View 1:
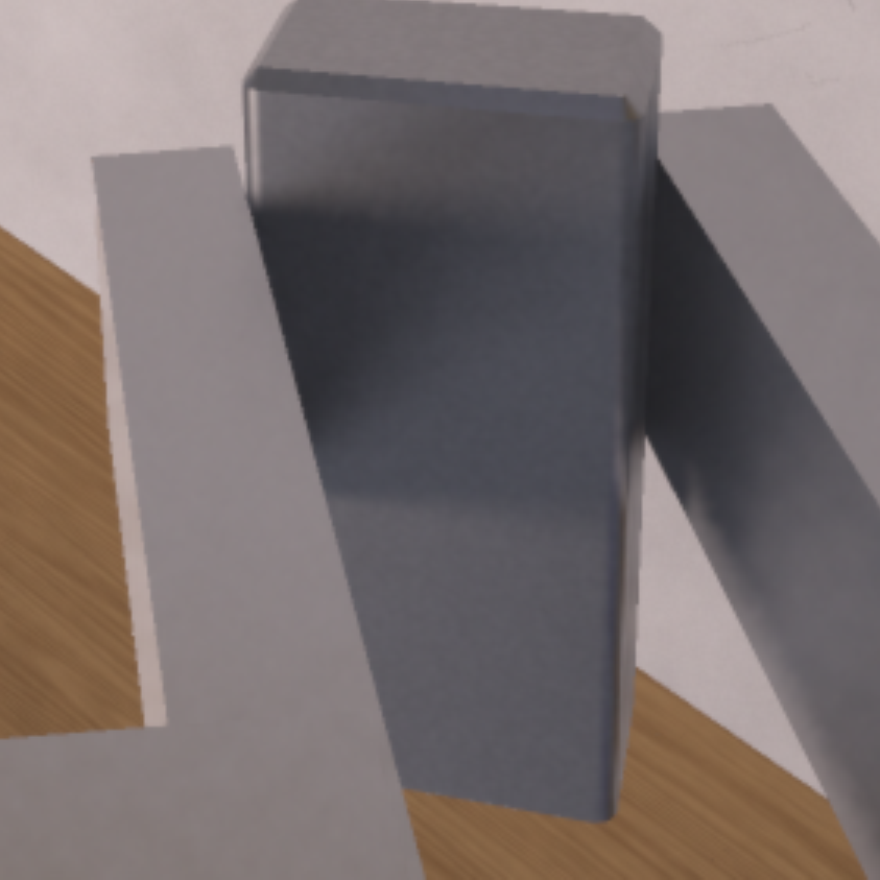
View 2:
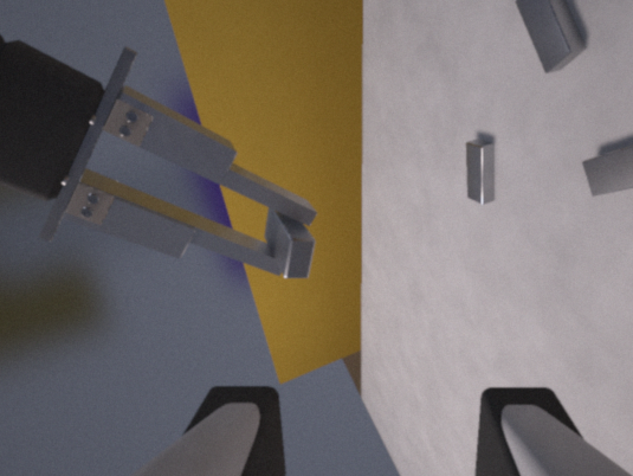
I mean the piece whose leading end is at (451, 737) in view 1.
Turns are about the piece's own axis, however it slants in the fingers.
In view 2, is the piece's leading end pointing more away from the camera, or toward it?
toward
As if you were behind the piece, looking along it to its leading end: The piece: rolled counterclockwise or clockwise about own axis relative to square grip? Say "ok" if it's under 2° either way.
clockwise
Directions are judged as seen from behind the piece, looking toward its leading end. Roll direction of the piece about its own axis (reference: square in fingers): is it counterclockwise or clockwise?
clockwise
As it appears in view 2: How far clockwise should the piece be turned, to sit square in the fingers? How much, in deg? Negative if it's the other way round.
21
